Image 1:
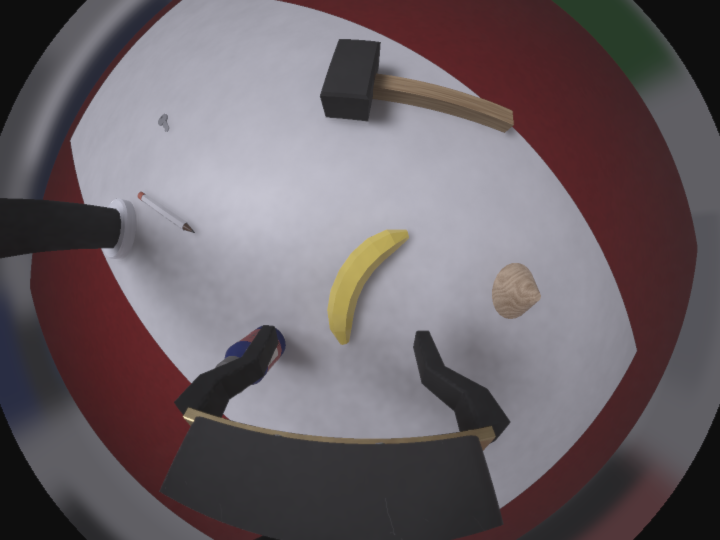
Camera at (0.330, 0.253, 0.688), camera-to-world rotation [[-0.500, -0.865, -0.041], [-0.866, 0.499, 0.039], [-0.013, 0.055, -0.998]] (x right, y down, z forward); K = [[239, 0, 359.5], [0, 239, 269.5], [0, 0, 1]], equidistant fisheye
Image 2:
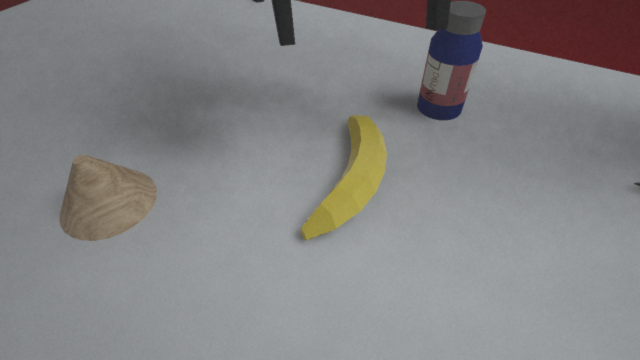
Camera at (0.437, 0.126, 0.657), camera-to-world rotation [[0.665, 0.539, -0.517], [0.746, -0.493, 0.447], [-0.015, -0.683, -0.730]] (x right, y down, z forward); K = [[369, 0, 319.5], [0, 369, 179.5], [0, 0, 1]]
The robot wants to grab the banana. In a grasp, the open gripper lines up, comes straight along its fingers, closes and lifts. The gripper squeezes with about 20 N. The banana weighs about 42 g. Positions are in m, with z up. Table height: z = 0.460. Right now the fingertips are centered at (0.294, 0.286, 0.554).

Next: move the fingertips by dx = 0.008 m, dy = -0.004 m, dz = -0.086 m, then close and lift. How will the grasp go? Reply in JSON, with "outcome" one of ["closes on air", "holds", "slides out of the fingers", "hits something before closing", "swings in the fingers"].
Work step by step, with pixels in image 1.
Open fingertips: (307, 297) and (395, 299)
Their height above the table: 0.008 m
Way in: clear.
The fingers overlap it by 0.017 m from their tips.
Width at the pads: 0.027 m
Once gripped, the pads press on it head-on.
Weight: about 42 g
Center of mass: (357, 280)
The pads can hold that.
Answer: {"outcome": "holds"}

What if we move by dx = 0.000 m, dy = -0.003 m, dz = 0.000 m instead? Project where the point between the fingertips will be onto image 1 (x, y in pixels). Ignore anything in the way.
(348, 337)

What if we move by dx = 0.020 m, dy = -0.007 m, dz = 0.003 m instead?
(337, 306)

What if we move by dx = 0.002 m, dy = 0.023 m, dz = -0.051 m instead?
(323, 329)

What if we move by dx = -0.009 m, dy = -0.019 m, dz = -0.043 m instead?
(376, 317)

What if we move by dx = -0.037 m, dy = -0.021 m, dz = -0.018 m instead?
(400, 358)

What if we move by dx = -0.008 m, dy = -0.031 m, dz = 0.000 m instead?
(397, 324)

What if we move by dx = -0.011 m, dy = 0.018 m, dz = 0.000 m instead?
(329, 367)
